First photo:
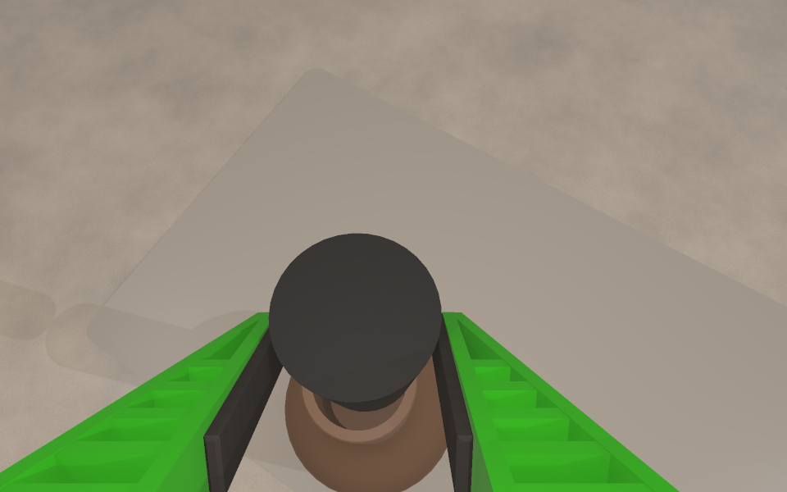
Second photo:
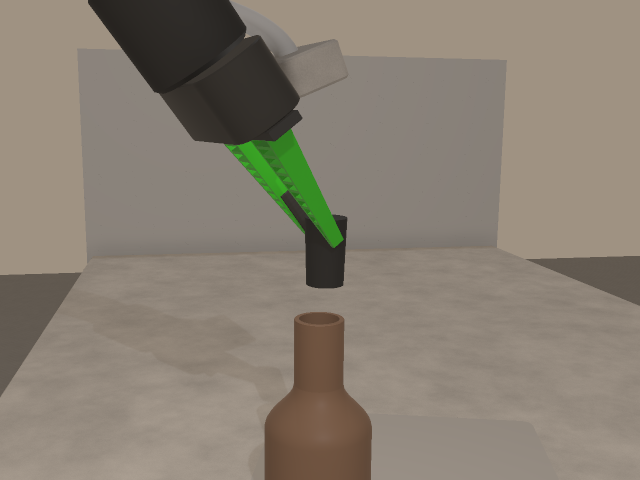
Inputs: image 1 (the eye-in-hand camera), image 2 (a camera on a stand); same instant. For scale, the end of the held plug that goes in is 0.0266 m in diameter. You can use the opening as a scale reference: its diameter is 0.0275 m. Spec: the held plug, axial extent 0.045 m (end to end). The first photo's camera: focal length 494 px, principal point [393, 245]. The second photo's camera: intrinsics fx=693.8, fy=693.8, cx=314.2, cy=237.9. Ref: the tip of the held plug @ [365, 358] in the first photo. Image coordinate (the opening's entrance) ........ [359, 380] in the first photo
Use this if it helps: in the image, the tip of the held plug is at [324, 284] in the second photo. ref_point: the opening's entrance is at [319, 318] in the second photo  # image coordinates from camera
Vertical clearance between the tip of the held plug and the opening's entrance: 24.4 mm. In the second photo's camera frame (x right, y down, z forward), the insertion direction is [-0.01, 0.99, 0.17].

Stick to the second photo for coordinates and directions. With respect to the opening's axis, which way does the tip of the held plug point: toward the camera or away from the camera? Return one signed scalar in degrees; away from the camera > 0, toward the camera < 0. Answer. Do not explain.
1

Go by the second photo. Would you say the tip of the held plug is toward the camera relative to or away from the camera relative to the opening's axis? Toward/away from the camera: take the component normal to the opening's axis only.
toward

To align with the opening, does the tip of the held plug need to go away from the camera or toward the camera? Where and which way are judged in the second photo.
away

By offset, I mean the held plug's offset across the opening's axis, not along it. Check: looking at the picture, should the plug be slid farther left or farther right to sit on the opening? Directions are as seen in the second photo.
Farther left

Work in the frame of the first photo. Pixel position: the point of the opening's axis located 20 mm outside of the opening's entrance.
[354, 370]

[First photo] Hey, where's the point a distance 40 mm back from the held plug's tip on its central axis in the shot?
[357, 319]

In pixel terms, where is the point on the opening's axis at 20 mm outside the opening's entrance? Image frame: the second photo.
[319, 289]

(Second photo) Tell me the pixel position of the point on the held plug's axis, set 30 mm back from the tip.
[325, 239]

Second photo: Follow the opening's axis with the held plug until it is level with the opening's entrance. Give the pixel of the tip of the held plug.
[324, 319]

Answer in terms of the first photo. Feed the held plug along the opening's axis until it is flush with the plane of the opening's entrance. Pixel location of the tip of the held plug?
[370, 372]

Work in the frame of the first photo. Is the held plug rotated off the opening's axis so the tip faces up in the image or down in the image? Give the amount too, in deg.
0 degrees

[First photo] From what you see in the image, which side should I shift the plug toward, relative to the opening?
The left

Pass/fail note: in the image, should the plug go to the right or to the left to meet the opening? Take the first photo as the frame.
To the left
